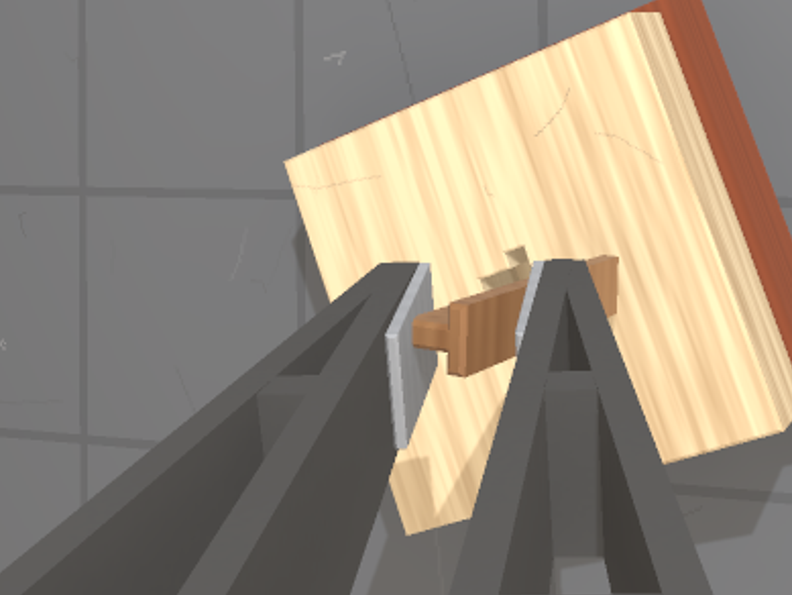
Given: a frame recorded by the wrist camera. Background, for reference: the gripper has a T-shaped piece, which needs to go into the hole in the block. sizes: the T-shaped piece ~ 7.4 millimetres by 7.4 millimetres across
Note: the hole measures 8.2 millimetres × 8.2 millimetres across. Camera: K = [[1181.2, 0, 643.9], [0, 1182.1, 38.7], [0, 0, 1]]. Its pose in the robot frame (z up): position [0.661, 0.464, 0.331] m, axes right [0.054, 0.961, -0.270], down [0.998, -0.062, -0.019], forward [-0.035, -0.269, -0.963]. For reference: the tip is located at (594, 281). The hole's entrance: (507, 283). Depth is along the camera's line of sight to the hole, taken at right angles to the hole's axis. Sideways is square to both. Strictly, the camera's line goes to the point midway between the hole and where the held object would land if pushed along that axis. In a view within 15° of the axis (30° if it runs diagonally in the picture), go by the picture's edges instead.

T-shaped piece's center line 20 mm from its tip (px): (515, 308)
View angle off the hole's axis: 30°
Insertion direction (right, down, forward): [0.36, -0.02, 0.93]
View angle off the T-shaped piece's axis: 28°
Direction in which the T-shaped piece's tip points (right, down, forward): [0.41, 0.03, 0.91]
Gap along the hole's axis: 2.7 mm
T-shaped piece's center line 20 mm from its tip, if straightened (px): (524, 318)
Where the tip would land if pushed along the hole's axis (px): (602, 277)
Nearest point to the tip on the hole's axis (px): (498, 288)
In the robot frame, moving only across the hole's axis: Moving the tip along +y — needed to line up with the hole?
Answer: No
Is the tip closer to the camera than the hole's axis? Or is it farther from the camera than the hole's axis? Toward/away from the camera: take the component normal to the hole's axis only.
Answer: Closer
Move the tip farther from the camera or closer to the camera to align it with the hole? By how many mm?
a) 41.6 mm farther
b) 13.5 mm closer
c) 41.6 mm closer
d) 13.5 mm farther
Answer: d
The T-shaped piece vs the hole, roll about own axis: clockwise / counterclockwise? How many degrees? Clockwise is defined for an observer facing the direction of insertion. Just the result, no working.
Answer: 23° clockwise
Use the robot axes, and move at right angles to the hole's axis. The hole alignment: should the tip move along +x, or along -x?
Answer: +x
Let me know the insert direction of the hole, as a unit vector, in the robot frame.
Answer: [-0.03, 0.10, -0.99]
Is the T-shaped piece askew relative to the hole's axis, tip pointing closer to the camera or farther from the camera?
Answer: Closer
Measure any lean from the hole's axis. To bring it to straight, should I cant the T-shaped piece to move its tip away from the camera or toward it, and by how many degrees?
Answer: Tip away from the camera, 2°
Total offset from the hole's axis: 14.3 mm
